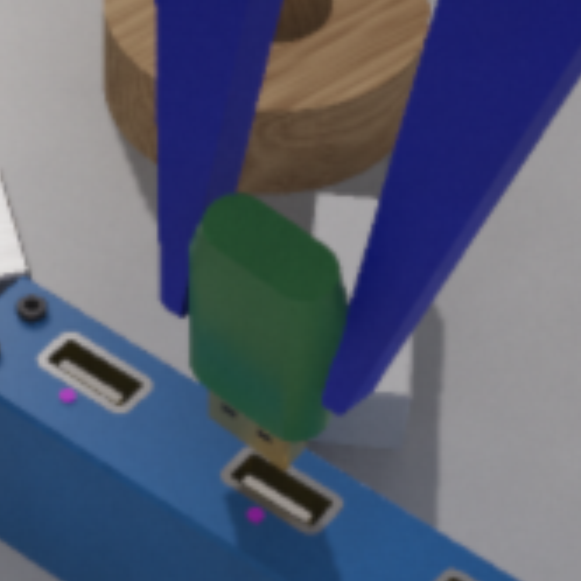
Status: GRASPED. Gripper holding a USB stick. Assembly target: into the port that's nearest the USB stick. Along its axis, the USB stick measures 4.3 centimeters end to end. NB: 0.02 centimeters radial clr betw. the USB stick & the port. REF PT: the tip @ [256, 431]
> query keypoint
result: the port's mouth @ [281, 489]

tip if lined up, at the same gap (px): [284, 460]
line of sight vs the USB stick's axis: 26 deg

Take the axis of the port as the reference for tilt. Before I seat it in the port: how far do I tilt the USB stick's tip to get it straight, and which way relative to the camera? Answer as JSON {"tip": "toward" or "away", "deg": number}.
{"tip": "toward", "deg": 14}

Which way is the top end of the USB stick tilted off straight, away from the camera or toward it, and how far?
Toward the camera, 14 degrees
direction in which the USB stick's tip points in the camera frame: [0.01, 0.37, 0.93]

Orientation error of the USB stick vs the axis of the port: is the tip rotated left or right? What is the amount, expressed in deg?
0 deg

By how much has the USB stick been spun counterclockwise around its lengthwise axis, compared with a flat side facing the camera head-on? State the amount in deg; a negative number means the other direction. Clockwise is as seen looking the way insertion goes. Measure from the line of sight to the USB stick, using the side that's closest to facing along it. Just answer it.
-34
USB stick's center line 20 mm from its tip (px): [262, 352]
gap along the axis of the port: 5.6 mm

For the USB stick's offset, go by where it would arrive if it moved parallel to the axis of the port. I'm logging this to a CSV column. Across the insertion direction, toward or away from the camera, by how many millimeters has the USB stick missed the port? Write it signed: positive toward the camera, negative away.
-4.0
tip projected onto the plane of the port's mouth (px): [254, 460]
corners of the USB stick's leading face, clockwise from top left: [229, 390], [307, 446], [284, 472], [206, 416]
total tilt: 14 deg
